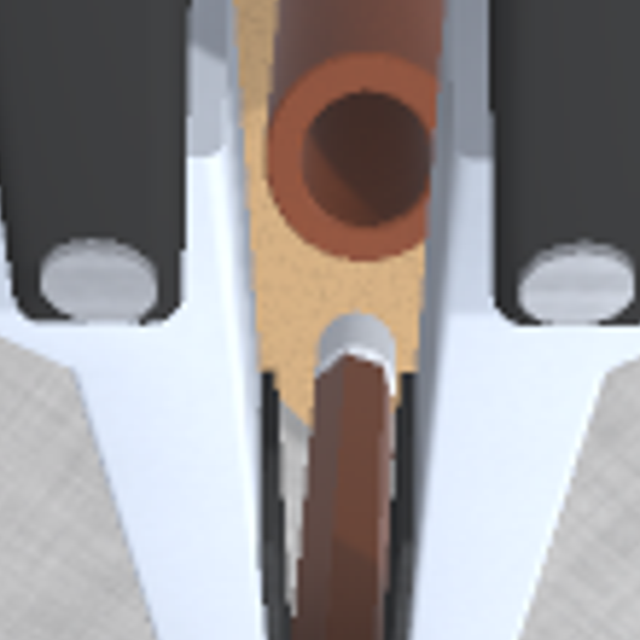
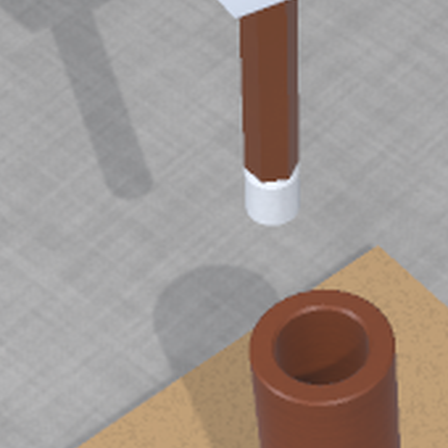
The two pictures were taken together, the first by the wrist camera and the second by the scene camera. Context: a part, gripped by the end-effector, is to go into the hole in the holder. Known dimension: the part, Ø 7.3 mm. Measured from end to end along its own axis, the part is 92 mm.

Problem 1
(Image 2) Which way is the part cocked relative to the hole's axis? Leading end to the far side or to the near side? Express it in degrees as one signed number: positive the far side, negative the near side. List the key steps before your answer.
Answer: Leading end at (272, 210)
30 mm back along its center line: (269, 51)
If it were straight, that would be at (257, 55)
The difference has a component of 3.1 px to the far side
At about 5.75 px/mm, that's 3.1 / 5.75 = 0.5 mm
Its tail end leans asin(0.5 / 30) = 1° that way, so its leading end points to the near side
Answer: -1

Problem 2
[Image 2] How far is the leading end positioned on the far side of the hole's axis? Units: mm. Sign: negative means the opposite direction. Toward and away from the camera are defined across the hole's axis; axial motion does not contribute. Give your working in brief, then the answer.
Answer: Image 2: leading end at (272, 210), hole at (321, 344)
Image 1: leading end at (356, 346), hole at (365, 162)
Let g be the gap along the axis, d the offset away from image 2's camera, and s the offset to the right in image 2
s ≈ -5.0 mm
In image 2 it looks 18.6 mm out along the axis: 0.61 g + 0.79 d + 0.01 s = 18.6
In image 1 it looks -0.9 mm across the axis (right is positive): -0.99 d - 0.11 s = -0.9
Solving: g = 28.7 mm, d = 1.5 mm
Answer: 1.5
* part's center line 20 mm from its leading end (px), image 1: (350, 449)
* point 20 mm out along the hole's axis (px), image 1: (365, 250)
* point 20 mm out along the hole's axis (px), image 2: (314, 255)
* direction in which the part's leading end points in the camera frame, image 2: [-0.02, 0.65, 0.76]
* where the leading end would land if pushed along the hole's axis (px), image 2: (285, 340)
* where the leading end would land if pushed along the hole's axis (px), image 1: (357, 213)

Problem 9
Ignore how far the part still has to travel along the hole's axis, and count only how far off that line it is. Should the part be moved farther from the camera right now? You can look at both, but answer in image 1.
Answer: No

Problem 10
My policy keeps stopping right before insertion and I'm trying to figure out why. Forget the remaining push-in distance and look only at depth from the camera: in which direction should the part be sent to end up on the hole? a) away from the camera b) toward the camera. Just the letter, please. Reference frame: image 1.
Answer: b
